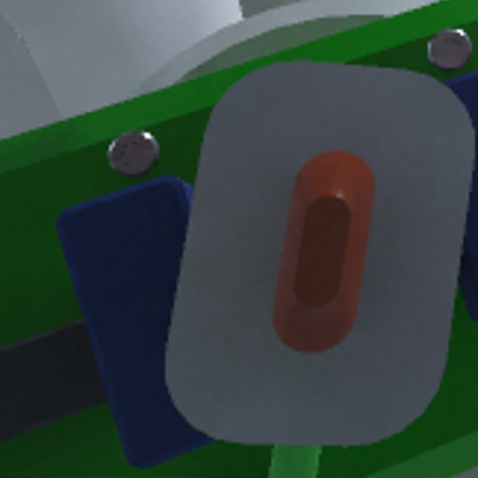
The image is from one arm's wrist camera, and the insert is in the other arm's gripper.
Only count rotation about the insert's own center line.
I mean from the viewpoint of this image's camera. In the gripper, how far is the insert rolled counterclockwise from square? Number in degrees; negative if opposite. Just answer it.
-25
